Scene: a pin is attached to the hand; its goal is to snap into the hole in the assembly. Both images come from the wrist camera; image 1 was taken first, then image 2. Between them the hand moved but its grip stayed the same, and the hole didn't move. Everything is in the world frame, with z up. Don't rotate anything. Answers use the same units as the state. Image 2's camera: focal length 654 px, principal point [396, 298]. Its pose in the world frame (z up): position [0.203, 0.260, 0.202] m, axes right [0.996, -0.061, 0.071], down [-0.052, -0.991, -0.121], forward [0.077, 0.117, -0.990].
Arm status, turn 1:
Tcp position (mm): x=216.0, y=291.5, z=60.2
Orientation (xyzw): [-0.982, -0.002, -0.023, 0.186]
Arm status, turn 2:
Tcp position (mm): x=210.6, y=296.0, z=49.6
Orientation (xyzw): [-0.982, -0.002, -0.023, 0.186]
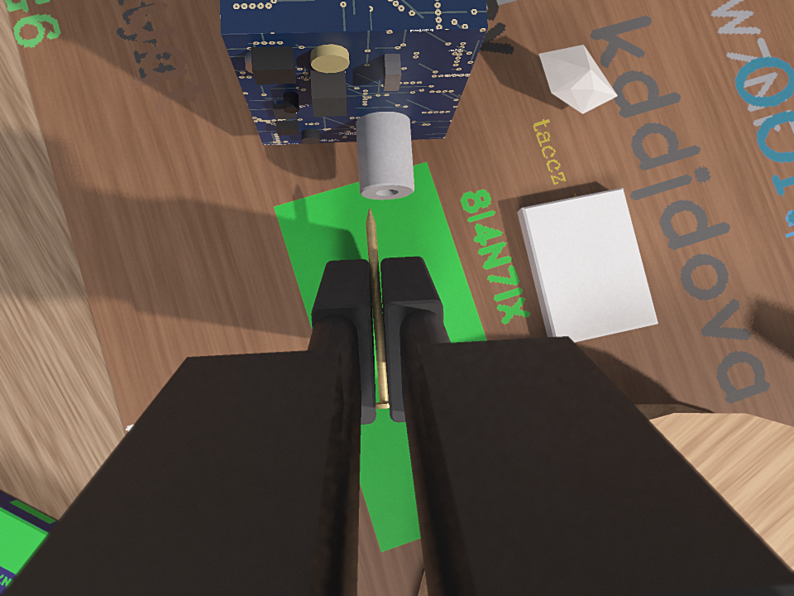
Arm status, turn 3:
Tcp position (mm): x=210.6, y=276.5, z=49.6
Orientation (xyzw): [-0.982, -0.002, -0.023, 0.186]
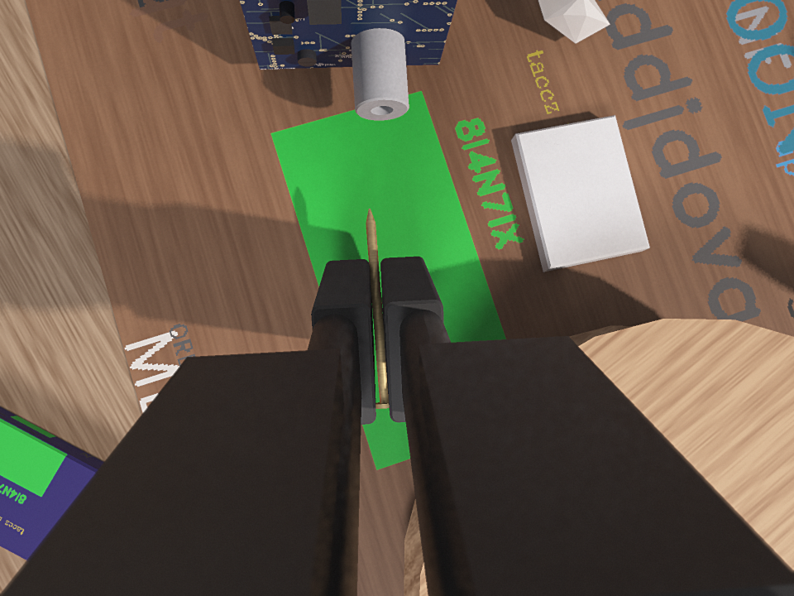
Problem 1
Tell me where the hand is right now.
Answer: x=210.6, y=276.5, z=49.6
